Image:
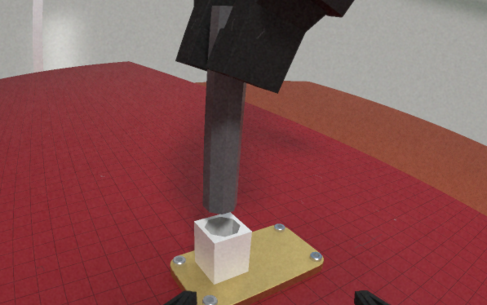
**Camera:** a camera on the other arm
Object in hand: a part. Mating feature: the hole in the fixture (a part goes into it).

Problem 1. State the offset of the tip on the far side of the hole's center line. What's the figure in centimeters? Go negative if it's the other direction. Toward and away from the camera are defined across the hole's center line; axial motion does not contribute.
0.37

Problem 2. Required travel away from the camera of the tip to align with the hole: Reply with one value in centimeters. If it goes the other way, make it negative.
-0.37
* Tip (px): (219, 205)
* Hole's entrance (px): (222, 226)
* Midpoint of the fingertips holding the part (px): (222, 75)
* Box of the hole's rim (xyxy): [205, 217, 239, 236]
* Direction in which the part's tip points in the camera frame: [-0.11, 0.84, 0.53]

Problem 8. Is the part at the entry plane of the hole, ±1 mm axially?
No
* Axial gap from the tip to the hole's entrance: 0.88 cm
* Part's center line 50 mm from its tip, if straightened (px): (226, 91)
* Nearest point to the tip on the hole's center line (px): (223, 209)
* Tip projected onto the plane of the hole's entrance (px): (219, 221)
